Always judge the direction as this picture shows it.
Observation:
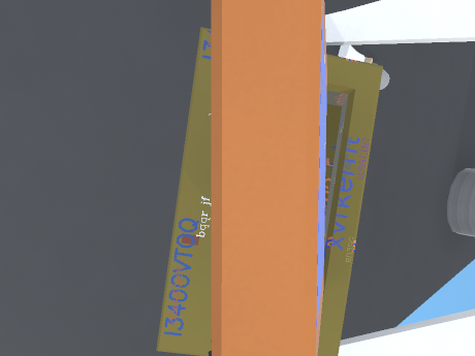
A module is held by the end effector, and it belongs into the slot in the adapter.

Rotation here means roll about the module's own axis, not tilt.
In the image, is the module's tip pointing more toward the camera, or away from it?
away
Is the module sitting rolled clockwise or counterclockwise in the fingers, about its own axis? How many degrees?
clockwise, 2 degrees
